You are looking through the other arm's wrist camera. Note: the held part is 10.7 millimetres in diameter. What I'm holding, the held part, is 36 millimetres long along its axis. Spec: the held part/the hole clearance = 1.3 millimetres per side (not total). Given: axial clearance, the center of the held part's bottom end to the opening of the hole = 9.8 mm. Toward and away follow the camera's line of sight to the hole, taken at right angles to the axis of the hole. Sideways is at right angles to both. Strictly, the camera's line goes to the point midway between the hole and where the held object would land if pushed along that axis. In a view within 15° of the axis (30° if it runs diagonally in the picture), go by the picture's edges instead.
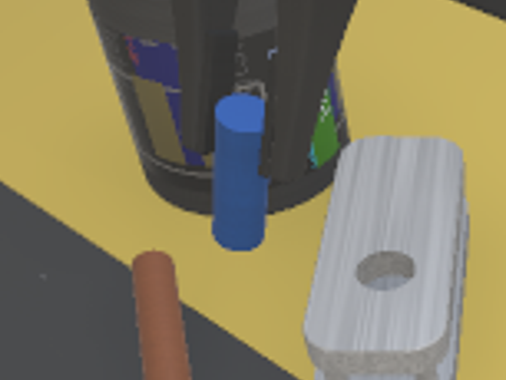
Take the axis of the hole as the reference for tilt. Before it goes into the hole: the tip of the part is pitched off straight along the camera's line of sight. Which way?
Away from the lens

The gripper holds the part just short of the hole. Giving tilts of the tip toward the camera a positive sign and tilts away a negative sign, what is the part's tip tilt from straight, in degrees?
-11°

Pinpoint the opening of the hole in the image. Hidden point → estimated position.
[385, 270]

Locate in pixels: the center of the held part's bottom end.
[238, 233]

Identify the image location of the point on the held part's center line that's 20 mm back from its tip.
[241, 169]

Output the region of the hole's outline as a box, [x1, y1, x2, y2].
[355, 251, 415, 290]

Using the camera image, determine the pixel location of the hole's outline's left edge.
[356, 275]

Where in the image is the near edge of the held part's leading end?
[241, 251]

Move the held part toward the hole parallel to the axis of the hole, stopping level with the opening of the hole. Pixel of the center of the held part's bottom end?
[247, 266]

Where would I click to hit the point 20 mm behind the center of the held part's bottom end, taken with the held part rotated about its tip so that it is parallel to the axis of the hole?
[218, 159]
